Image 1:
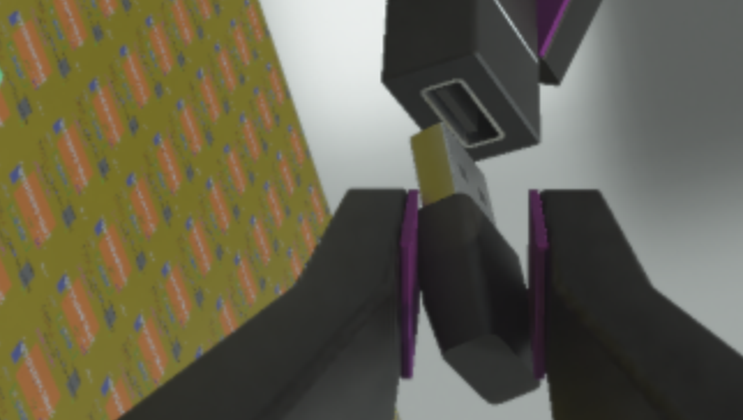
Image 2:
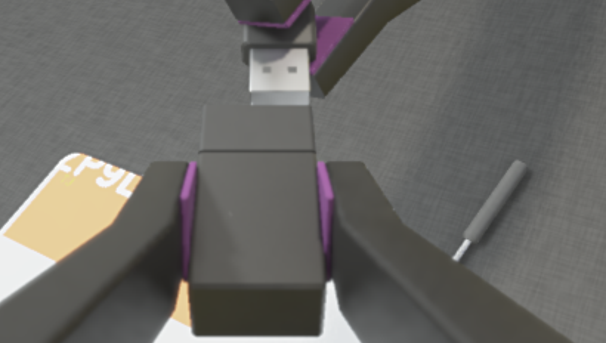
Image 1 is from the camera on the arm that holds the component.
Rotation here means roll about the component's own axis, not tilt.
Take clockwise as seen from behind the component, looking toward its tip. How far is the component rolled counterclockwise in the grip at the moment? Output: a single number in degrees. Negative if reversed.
25.2
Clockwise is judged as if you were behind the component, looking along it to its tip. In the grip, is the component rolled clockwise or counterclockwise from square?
counterclockwise
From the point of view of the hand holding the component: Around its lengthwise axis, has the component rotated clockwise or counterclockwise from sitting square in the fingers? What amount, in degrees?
counterclockwise, 25.2°
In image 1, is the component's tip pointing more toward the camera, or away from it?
away
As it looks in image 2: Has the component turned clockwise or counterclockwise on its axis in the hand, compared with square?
clockwise
